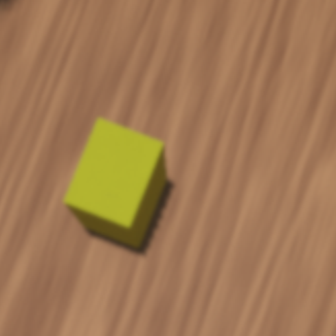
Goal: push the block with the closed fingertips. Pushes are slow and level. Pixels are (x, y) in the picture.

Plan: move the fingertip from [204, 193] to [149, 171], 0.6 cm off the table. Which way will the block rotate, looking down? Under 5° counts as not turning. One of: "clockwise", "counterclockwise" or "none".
counterclockwise
